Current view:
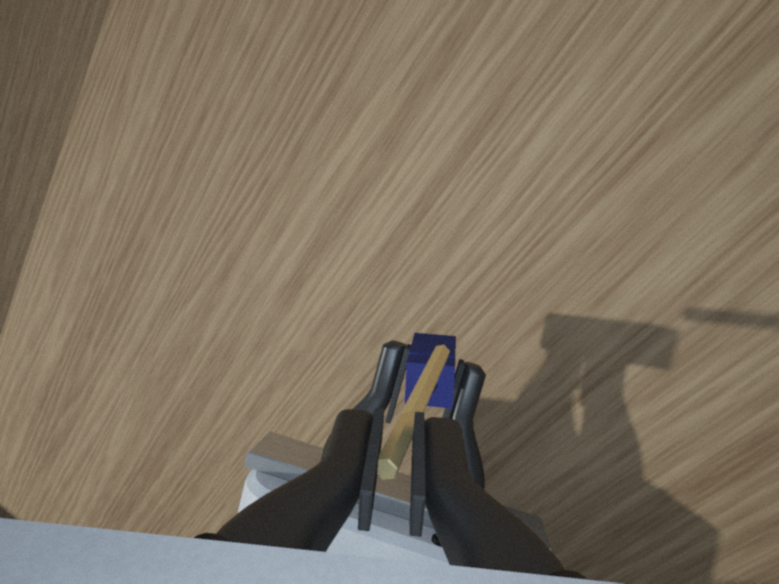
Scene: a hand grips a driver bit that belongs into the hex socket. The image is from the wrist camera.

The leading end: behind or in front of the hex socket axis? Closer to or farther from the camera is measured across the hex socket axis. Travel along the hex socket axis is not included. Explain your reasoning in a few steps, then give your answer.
Leading end at (442, 351), hex socket at (429, 385)
Gap along the axis ≈ 2.1 mm
Pushed straight in, it lands at (442, 349)
Its miss has a component of 37.9 px toward the viewer
Scale that way ≈ 3.03 px/mm
Offset = 37.9 / 3.03 = 12.5 mm
So: In front
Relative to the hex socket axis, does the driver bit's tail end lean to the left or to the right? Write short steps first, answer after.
Leading end at (442, 351)
50 mm back along its center line: (399, 441)
If it were straight, that would be at (433, 444)
The difference has a component of 34.3 px to the left
At about 4.98 px/mm, that's 34.3 / 4.98 = 6.9 mm
Its tail end leans asin(6.9 / 50) = 8° that way, so its leading end points to the right
So: Left
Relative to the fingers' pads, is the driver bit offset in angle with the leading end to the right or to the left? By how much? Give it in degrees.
Right, 12°
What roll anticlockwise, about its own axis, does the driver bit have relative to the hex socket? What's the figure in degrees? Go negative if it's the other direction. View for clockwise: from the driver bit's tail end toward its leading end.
19
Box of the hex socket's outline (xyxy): [420, 377, 438, 393]
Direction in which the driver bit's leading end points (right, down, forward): [0.27, -0.25, 0.93]
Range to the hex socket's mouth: 15.5 cm
